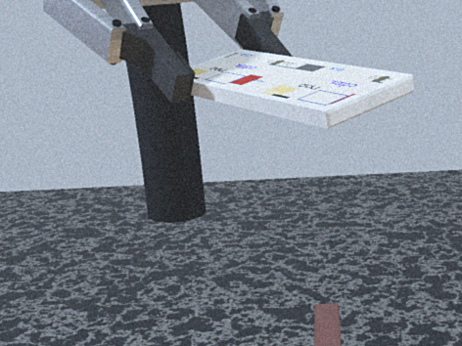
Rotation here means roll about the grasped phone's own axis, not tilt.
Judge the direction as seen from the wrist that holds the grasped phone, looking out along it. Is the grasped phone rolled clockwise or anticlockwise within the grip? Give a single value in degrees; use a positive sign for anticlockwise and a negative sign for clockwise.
-10
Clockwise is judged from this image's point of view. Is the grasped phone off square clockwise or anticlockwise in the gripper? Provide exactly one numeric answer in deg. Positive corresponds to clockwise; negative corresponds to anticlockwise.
-10
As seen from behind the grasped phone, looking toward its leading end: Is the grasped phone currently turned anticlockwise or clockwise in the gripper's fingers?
Clockwise
